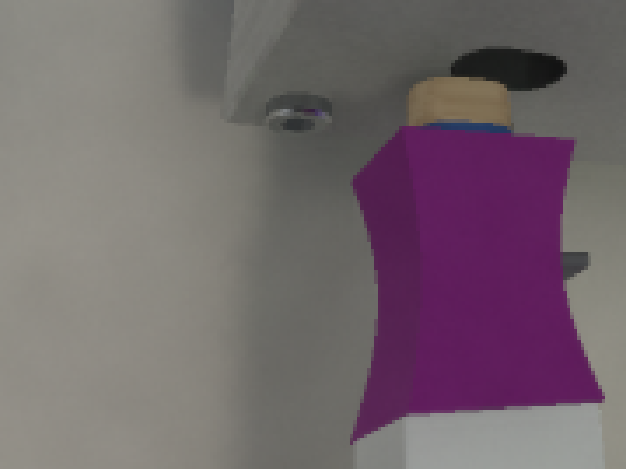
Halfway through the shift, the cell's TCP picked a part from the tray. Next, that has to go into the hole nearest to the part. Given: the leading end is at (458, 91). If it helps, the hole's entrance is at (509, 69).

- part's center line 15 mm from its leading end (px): (468, 267)
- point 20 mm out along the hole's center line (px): (521, 302)
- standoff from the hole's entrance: 2 mm
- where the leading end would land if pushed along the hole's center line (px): (458, 73)
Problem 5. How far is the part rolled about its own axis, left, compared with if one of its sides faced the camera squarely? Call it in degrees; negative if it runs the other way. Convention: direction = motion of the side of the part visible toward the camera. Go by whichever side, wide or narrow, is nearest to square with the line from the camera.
-23.7
